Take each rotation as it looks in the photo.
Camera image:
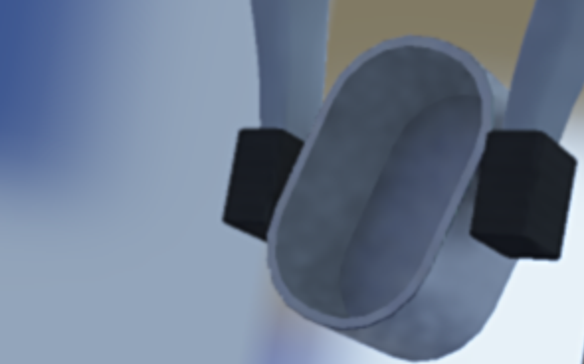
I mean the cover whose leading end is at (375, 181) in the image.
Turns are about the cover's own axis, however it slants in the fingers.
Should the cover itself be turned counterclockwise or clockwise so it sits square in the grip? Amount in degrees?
Counterclockwise, 16°
